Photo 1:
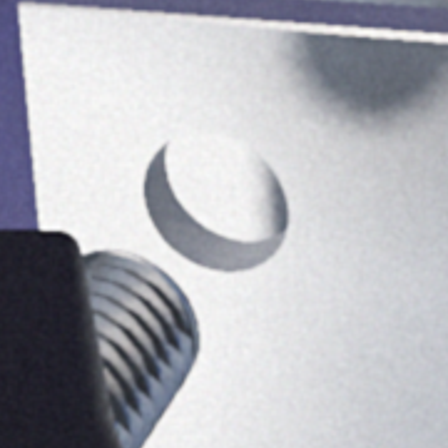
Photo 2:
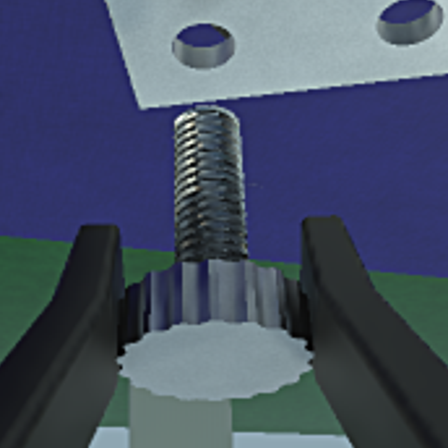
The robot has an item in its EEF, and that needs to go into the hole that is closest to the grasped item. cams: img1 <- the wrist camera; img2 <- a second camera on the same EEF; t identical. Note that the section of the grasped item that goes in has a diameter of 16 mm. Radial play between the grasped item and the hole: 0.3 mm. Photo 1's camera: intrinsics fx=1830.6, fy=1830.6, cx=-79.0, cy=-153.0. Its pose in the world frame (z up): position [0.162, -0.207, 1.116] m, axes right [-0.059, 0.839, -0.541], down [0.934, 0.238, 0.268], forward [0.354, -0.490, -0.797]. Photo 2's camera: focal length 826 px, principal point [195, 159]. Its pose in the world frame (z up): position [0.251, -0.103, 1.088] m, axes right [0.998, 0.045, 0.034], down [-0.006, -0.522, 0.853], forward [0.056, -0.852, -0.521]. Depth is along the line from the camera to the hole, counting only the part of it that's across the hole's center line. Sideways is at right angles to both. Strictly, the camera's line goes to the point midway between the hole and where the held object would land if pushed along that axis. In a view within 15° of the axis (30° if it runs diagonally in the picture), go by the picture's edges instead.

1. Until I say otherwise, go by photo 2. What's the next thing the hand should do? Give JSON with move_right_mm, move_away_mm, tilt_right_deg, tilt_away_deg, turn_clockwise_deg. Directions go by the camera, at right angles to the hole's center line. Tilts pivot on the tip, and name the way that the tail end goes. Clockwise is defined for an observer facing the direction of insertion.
{"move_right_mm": 0.0, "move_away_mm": -0.1, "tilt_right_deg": 0, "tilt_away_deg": 0, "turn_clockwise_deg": 0}
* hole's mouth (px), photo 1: [214, 203]
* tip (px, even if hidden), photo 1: [126, 319]
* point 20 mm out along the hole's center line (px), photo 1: [148, 292]
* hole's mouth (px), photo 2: [203, 47]
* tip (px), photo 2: [206, 125]
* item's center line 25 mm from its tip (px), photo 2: [209, 214]
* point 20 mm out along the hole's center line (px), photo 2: [206, 107]
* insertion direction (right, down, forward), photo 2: [-0.02, -0.80, 0.60]
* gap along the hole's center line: 25.6 mm
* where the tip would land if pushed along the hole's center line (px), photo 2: [203, 47]
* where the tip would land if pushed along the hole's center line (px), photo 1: [213, 202]
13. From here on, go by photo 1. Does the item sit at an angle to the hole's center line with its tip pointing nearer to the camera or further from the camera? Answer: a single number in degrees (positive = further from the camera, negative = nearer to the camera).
0
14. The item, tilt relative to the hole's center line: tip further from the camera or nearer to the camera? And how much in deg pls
0 deg
